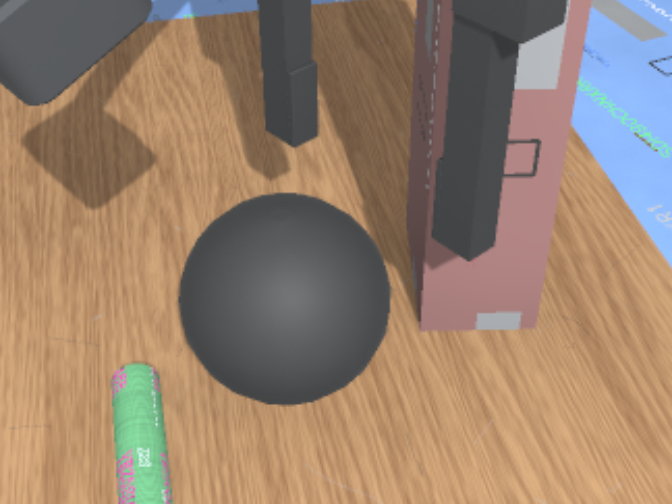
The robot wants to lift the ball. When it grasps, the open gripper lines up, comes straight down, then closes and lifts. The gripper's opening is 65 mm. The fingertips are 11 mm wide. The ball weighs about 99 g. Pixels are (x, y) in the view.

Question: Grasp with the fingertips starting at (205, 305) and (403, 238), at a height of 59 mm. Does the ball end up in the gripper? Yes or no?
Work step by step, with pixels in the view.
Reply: Way in: clear.
The fingers overlap it by 7 mm from their tips.
They meet a corner or a slope.
That's too steep for friction to hold.
Answer: No
